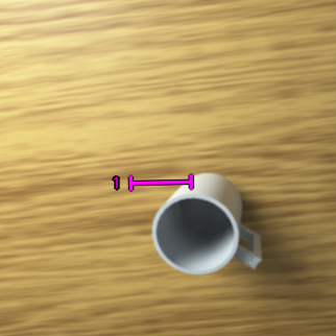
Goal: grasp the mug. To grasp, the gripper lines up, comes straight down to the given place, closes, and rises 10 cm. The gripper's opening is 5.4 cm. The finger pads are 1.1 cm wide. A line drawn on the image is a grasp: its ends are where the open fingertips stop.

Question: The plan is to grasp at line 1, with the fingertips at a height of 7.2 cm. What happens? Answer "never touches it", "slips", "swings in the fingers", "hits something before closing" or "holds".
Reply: hits something before closing
